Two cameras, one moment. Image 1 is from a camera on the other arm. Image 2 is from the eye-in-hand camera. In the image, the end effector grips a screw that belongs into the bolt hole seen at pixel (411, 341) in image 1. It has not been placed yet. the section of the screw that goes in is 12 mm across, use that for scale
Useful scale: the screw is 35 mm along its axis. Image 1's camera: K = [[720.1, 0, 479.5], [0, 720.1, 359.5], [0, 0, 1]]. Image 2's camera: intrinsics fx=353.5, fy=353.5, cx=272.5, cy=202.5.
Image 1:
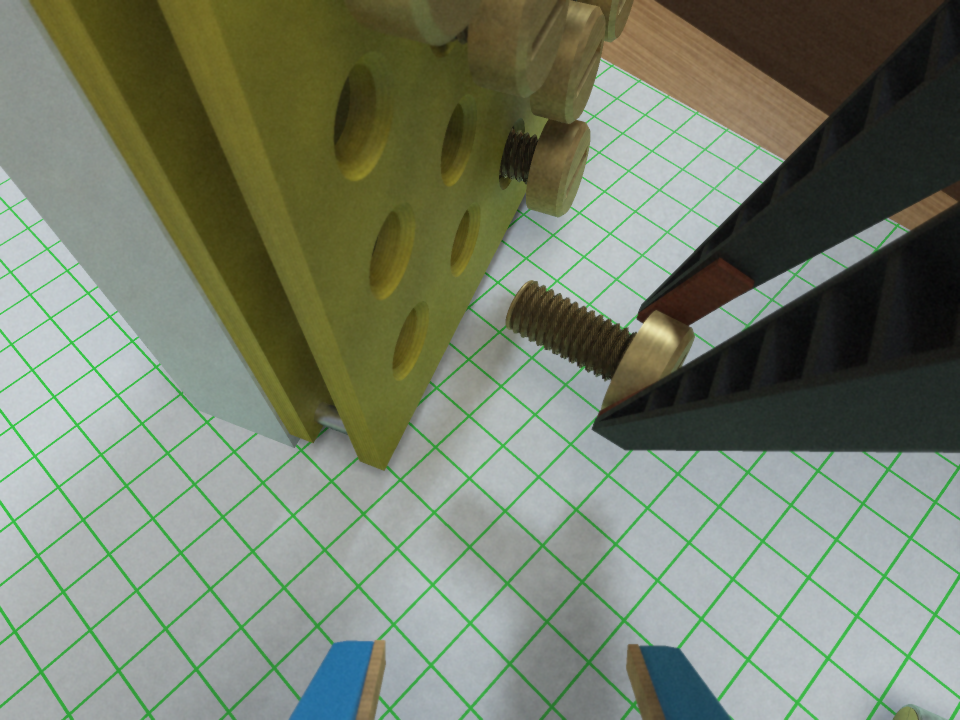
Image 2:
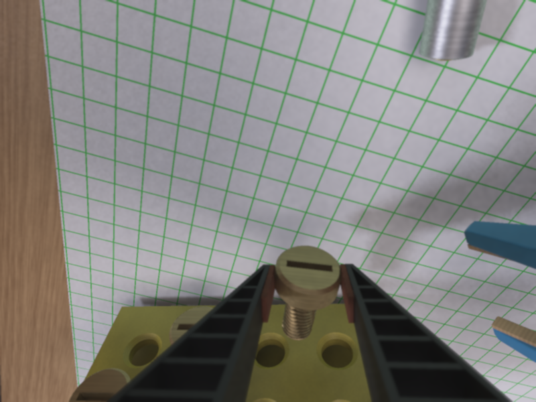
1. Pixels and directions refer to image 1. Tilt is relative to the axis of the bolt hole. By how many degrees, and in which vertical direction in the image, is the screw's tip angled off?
9.6° up
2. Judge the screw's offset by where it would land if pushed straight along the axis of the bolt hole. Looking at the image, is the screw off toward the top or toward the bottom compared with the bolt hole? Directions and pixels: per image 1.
It's off toward the top of the image.
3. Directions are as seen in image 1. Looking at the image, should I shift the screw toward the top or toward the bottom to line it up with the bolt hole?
Shift it toward the bottom of the image.
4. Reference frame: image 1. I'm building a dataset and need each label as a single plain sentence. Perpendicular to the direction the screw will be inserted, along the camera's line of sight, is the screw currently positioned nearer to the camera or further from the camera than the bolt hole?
It is positioned further from the camera.
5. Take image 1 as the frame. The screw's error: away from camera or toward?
Away from the camera.
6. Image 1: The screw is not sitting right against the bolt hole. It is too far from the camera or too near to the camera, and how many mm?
Too far from the camera, by 7 mm.
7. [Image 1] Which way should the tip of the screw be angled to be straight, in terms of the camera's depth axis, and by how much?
Toward the camera, 5.8°
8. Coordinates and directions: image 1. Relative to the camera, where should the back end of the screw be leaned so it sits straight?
Away from the camera
